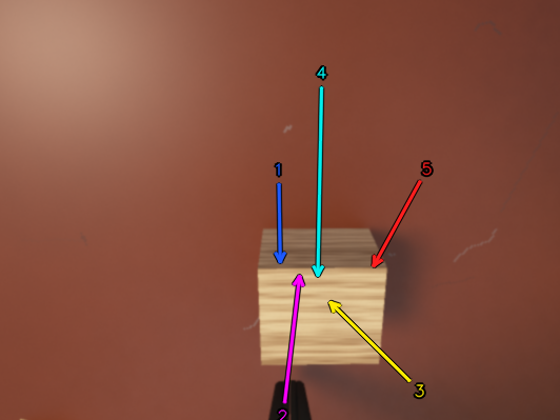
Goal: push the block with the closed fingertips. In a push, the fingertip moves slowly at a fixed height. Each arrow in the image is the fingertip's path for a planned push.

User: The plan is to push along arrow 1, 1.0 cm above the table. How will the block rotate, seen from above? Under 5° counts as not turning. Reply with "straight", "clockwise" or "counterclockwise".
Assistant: counterclockwise
